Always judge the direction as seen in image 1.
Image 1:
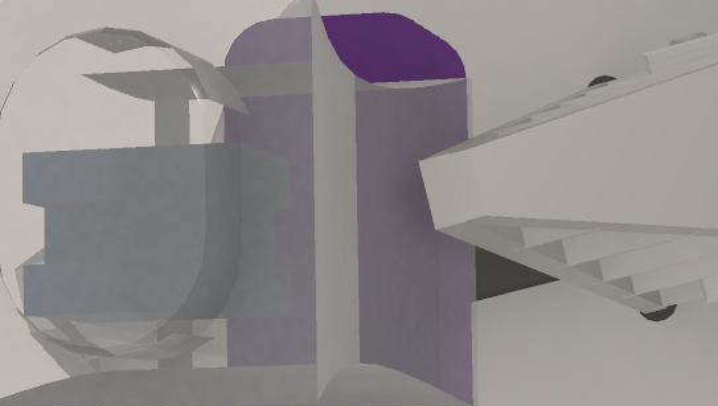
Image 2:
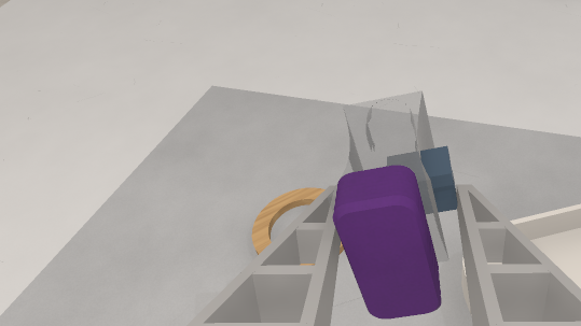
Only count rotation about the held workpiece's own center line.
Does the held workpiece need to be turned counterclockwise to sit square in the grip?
Yes
